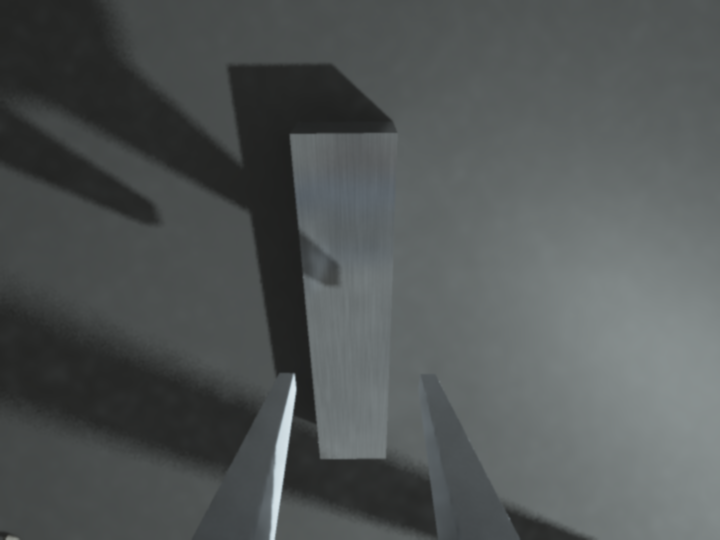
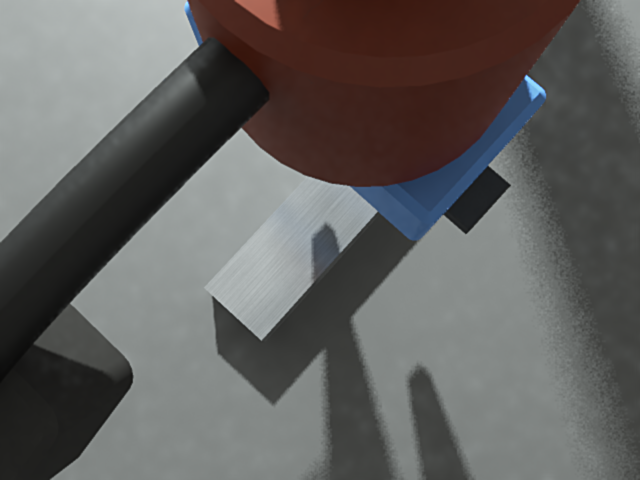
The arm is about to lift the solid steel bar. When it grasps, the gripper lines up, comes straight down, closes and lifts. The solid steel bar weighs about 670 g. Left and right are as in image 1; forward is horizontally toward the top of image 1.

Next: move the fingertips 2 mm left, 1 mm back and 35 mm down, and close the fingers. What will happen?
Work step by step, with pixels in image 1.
Open fingertips: (302, 317) and (402, 318)
Their height above the table: 10 mm
Way in: clear.
The fingers overlap it by 8 mm from their tips.
Width at the pads: 30 mm
Once gripped, the pads press on it head-on.
Weight: about 670 g
Center of mass: (349, 321), 3 mm horizontally from the middle of where it's gripped
The pads can hold that.
Answer: It's held firmly, and lifts cleanly.

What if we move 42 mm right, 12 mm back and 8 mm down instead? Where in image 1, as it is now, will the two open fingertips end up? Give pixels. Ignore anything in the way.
(419, 390) and (531, 391)

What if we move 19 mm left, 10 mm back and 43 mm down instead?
(265, 323) and (359, 323)

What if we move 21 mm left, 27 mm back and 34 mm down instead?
(262, 367) and (355, 367)
